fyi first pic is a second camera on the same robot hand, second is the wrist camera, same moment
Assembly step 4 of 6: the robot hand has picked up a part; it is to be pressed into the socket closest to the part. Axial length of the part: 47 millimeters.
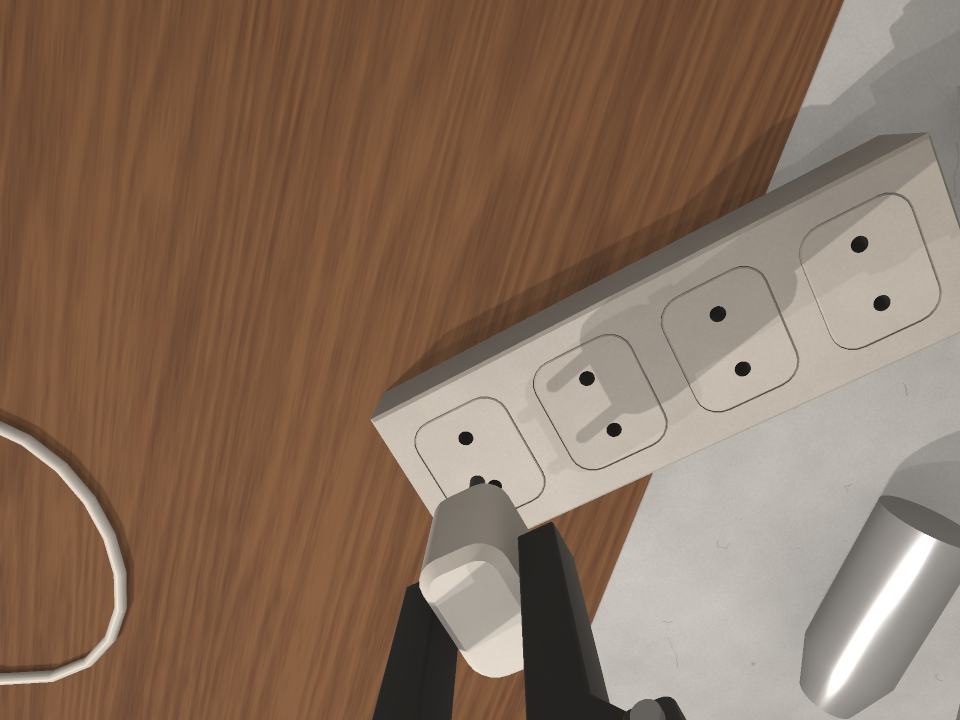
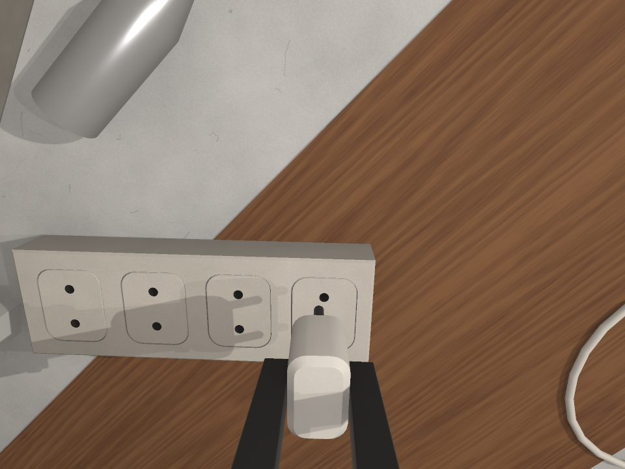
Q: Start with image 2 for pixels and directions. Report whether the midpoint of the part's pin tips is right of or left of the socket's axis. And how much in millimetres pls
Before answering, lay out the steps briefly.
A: Tip at (318, 328), socket at (323, 315)
Gap along the axis ≈ 22.0 mm
Pushed straight in, it lands at (319, 305)
Its miss has a component of 4.7 px left
Scale that way ≈ 2.04 px/mm
Offset = 4.7 / 2.04 = 2.3 mm
Final answer: left, 2.3 mm

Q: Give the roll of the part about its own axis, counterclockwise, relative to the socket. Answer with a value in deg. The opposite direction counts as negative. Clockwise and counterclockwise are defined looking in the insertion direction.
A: 0

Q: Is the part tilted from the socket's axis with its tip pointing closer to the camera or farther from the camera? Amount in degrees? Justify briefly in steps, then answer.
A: If it were straight, the part would be seen about 30° from end-on
It's seen about 31° from end-on
Its back end leans 31 - 30 = 1° farther from the camera, so its tip points closer to the camera
Final answer: closer, 1°

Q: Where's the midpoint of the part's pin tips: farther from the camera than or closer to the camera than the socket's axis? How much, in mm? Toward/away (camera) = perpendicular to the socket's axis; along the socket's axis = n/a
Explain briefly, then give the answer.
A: Image 2: tip at (318, 328), socket at (323, 315)
Image 1: tip at (493, 508), socket at (480, 462)
Let g be the gap along the axis, d the offset away from image 2's camera, and s the offset to the right in image 2
s ≈ -2.3 mm
In image 2 it looks 6.0 mm out along the axis: 0.47 g + 0.88 d + 0.01 s = 6.0
In image 1 it looks 12.6 mm out along the axis: 0.45 g - 0.75 d + 0.48 s = 12.6
Solving: g = 22.1 mm, d = -5.0 mm
Final answer: closer, 5.0 mm
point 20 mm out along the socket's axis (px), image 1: (478, 494)
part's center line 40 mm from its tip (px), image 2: (318, 389)
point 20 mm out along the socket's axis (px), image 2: (323, 336)
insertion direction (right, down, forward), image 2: [0.04, -0.30, 0.95]
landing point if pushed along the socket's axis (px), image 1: (494, 472)

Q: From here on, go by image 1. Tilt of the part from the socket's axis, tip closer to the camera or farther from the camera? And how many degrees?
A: 0°
